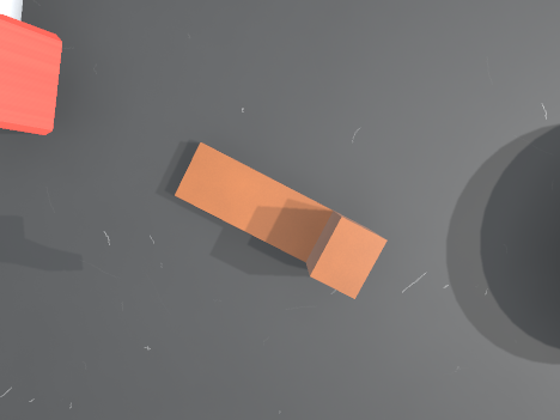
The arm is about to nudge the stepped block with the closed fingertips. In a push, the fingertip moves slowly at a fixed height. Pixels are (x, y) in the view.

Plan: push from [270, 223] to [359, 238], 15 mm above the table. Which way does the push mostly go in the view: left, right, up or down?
right

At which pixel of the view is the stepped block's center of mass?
[302, 228]

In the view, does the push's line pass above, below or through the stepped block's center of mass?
Through it

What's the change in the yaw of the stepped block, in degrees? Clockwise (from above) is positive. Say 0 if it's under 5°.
0
